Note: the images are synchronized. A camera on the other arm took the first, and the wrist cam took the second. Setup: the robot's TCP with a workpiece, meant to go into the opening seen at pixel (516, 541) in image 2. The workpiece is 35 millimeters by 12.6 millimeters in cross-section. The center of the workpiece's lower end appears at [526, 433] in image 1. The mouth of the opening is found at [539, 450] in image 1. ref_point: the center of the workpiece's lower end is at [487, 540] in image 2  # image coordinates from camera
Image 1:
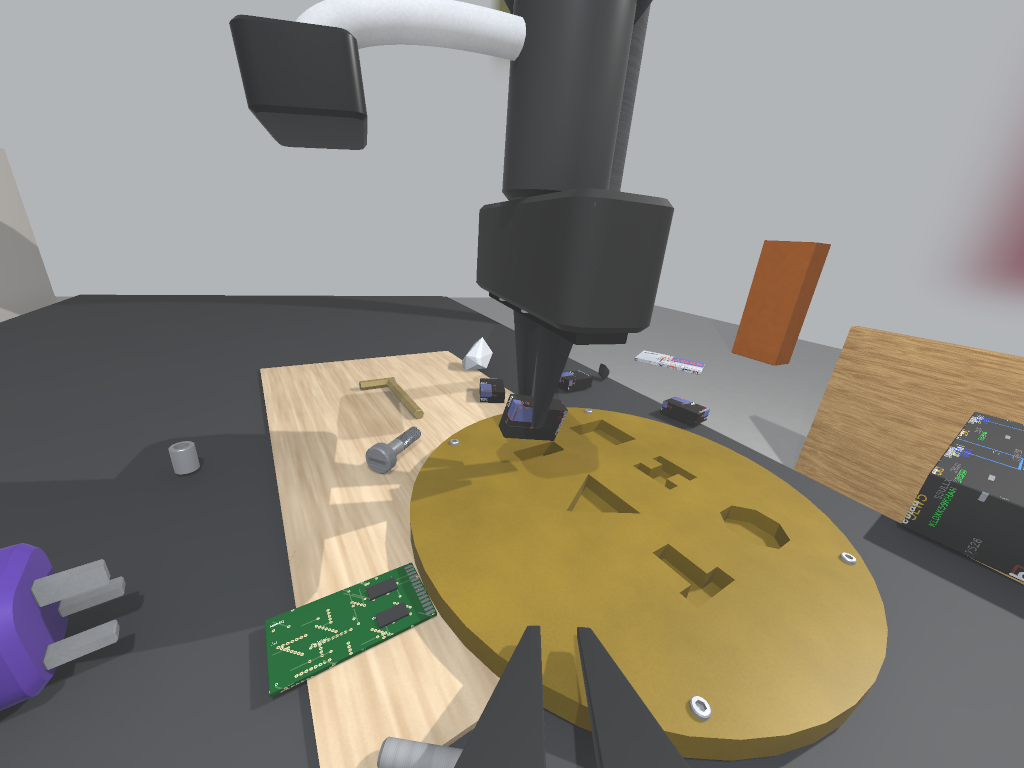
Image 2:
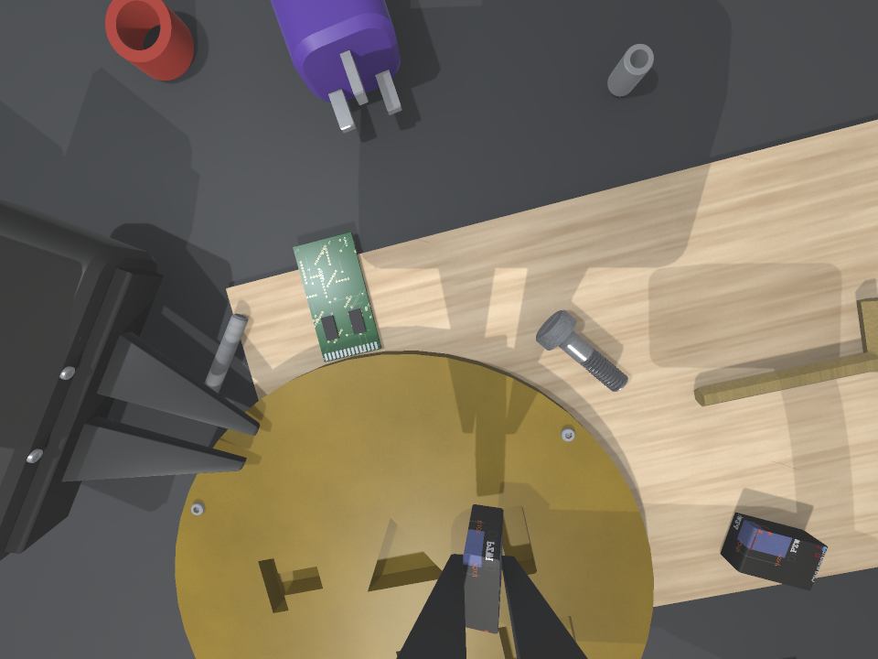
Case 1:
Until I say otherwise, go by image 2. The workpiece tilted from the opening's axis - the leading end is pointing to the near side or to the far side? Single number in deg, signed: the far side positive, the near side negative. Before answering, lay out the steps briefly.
Leading end at [487, 540]
20 mm back along its center line: [482, 587]
If it were straight, that would be at [492, 579]
The difference has a component of 7.7 px to the far side
At about 2.6 px/mm, that's 7.7 / 2.6 = 3.0 mm
Its back end leans asin(3.0 / 20) = 9° that way, so its leading end points to the near side
Answer: -9
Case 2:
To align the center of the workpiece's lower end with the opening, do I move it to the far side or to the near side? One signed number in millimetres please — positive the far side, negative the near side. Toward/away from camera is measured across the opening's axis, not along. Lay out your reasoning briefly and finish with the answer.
Image 2: leading end at [487, 540], opening at [516, 541]
Image 1: leading end at [526, 433], opening at [539, 450]
Let g be the gap along the axis, d the offset away from image 2's camera, and s the offset to the right in image 2
s ≈ -12.6 mm
In image 2 it looks -2.4 mm out along the axis: 0.6 g + 0.8 d + 0.04 s = -2.4
In image 1 it looks 9.8 mm out along the axis: 0.86 g + 0.31 d + 0.4 s = 9.8
Solving: g = 24.8 mm, d = -21.0 mm
Answer: 21.0
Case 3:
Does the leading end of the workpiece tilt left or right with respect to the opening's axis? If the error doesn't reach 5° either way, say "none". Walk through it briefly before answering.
Leading end at [487, 540]
20 mm back along its center line: [482, 587]
If it were straight, that would be at [492, 579]
The difference has a component of 11.7 px left
At about 2.78 px/mm, that's 11.7 / 2.78 = 4.2 mm
Its back end leans asin(4.2 / 20) = 12° that way, so its leading end points right
Answer: Right
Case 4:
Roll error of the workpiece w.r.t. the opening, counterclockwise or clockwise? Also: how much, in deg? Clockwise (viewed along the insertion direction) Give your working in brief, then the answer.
Across its leading end, its midline runs from [472, 538] to [502, 543]
Matched to the opening, that would run from [472, 540] to [502, 540]
So it's rolled about 13° clockwise
Answer: 13° clockwise
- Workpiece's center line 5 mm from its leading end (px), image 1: [529, 426]
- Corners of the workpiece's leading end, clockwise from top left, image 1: [497, 424], [547, 428], [554, 441], [503, 437]
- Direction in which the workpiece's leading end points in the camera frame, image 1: [-0.31, 0.85, 0.43]
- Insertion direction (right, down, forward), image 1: [-0.08, 0.93, 0.36]
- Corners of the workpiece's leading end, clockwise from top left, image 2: [472, 503], [503, 508], [501, 575], [472, 570]
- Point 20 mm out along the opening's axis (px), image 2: [524, 574]
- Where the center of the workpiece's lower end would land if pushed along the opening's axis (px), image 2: [482, 505]
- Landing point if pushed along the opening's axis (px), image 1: [523, 467]
